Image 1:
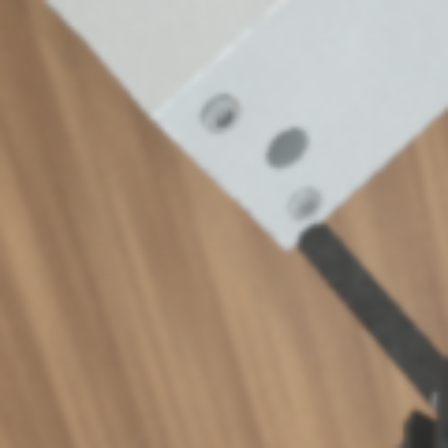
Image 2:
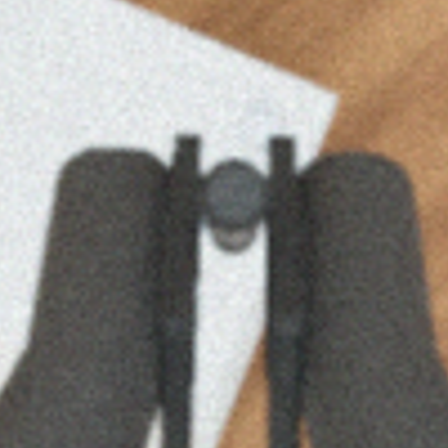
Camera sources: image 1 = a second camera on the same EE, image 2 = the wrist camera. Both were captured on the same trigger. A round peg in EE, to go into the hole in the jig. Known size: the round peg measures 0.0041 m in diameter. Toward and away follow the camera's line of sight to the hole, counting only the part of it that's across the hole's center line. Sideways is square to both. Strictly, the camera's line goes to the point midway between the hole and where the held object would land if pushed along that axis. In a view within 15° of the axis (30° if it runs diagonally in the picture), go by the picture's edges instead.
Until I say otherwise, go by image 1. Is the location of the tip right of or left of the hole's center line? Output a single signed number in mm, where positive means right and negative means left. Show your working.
Tip at (311, 235), hole at (287, 148)
Gap along the axis ≈ 14.3 mm
Pushed straight in, it lands at (243, 158)
Its miss has a component of 39.0 px left
Scale that way ≈ 8.9 px/mm
Offset = 39.0 / 8.9 = 4.4 mm
So: -4.4
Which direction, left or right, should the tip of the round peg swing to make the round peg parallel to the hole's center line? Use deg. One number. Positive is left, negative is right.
0
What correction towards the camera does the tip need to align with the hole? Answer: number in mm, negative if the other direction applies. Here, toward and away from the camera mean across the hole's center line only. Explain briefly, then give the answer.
Tip at (311, 235), hole at (287, 148)
Gap along the axis ≈ 14.3 mm
Pushed straight in, it lands at (243, 158)
Its miss has a component of 21.7 px towards the camera
Scale that way ≈ 6.07 px/mm
Offset = 21.7 / 6.07 = 3.6 mm
So: -3.6
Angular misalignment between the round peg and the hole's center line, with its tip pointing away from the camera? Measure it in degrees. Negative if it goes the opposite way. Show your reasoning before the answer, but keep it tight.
Tip at (311, 235)
20 mm back along its center line: (404, 343)
If it were straight, that would be at (418, 357)
The difference has a component of 16.8 px towards the camera
At about 5.35 px/mm, that's 16.8 / 5.35 = 3.1 mm
Its rear end leans asin(3.1 / 20) = 9° that way, so its tip points away from the camera
So: +9
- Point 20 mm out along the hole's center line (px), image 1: (384, 255)
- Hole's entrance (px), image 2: (194, 201)
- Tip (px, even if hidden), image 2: (233, 229)
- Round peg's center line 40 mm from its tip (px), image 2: (233, 201)
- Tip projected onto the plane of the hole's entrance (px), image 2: (223, 260)
